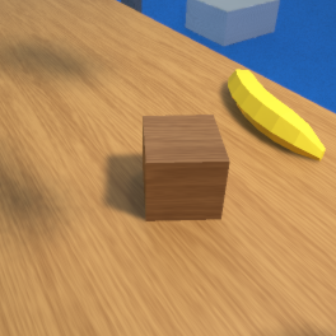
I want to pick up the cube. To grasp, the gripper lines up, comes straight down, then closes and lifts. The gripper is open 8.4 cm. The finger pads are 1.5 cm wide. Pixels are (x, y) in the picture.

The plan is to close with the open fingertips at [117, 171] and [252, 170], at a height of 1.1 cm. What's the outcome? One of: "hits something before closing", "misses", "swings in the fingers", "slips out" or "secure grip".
secure grip
